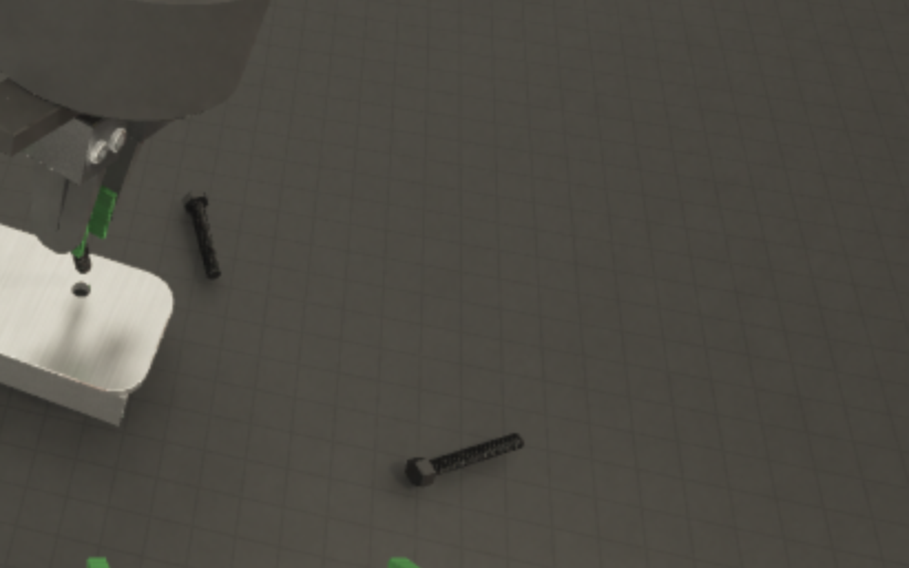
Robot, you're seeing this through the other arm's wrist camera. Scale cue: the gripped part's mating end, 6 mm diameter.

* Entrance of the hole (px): (81, 289)
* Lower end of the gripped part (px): (83, 266)
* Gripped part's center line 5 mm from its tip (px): (82, 261)
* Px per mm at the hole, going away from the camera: 2.2
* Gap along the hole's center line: 12 mm
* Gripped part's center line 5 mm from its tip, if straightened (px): (84, 257)
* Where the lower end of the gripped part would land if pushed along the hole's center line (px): (81, 286)
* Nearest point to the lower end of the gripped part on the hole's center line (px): (83, 269)
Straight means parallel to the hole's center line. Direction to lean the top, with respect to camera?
Away from the camera.
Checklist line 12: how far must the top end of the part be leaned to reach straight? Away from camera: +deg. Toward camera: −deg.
16.6°
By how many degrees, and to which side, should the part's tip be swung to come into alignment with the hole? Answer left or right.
8.1 degrees, left
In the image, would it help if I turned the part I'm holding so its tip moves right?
No
